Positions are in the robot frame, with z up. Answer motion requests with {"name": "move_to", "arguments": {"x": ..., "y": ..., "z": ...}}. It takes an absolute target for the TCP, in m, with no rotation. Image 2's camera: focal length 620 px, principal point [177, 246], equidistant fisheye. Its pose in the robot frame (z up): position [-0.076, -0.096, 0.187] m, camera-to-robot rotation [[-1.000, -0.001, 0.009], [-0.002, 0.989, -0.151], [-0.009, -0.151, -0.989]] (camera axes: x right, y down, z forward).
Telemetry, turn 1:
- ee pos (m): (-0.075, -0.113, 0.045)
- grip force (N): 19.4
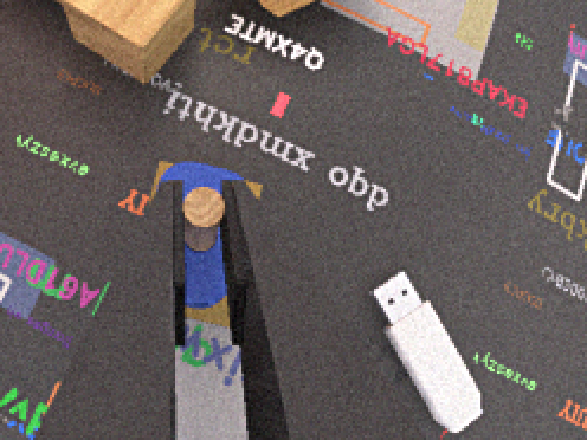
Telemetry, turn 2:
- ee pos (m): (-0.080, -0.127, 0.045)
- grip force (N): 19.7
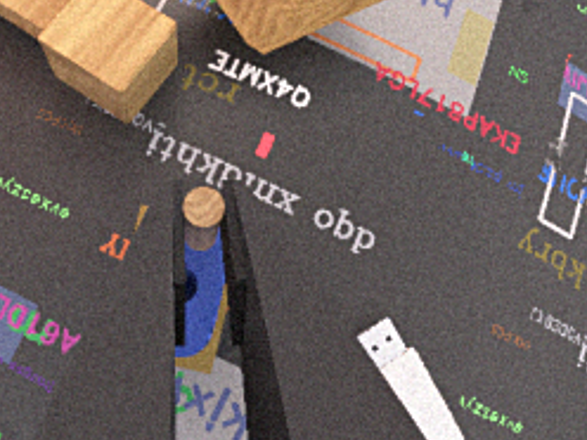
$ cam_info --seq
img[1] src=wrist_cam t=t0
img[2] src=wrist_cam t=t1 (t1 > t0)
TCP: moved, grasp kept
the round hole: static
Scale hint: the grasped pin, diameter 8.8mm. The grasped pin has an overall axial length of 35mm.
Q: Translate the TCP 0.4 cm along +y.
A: {"name": "move_to", "arguments": {"x": -0.080, "y": -0.123, "z": 0.045}}
